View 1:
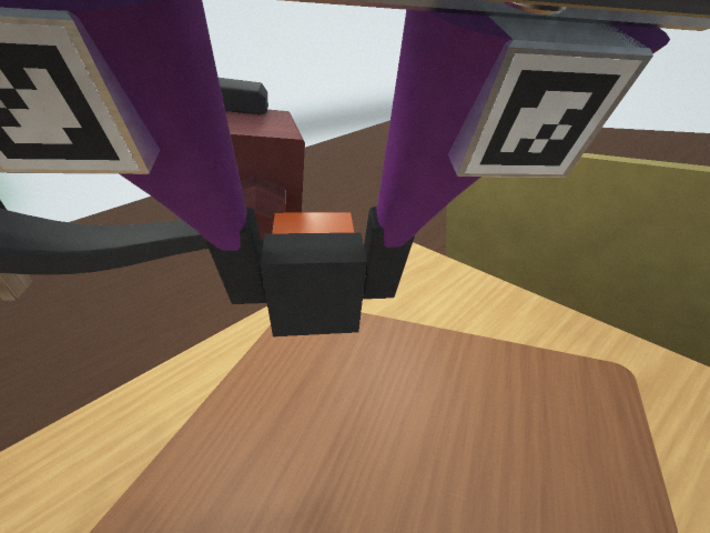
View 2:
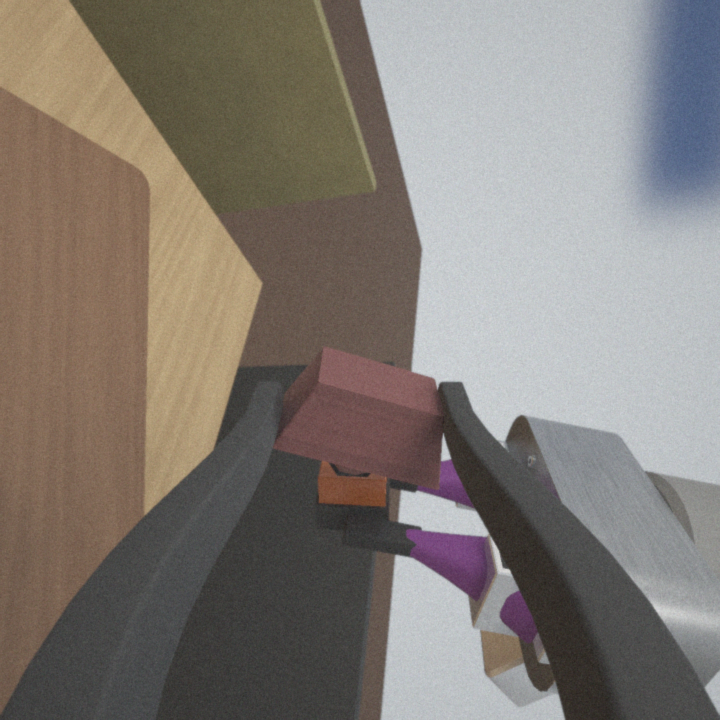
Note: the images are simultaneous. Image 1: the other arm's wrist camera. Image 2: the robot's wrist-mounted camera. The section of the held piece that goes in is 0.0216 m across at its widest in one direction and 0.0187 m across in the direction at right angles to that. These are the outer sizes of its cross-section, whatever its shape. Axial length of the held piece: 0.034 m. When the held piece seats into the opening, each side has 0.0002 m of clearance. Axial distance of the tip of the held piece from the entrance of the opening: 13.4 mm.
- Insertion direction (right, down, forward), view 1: [0.11, 0.67, -0.73]

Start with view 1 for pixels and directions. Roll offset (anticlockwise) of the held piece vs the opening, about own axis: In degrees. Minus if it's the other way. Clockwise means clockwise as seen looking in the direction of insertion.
+4
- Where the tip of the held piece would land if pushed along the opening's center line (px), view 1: (252, 247)
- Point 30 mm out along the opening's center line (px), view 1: (312, 196)
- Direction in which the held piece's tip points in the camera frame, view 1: [0.10, 0.87, -0.49]
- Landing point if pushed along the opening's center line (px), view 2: (348, 494)
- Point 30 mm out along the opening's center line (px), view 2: (353, 391)
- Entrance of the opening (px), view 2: (354, 460)
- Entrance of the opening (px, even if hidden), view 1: (314, 245)
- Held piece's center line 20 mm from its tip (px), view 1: (259, 179)
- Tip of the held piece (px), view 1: (257, 223)

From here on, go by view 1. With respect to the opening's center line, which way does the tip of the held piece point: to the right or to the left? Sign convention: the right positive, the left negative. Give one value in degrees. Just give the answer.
+3

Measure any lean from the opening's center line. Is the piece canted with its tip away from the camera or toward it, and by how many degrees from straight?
Tip away from the camera, 18°
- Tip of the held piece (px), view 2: (347, 463)
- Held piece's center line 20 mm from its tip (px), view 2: (366, 416)
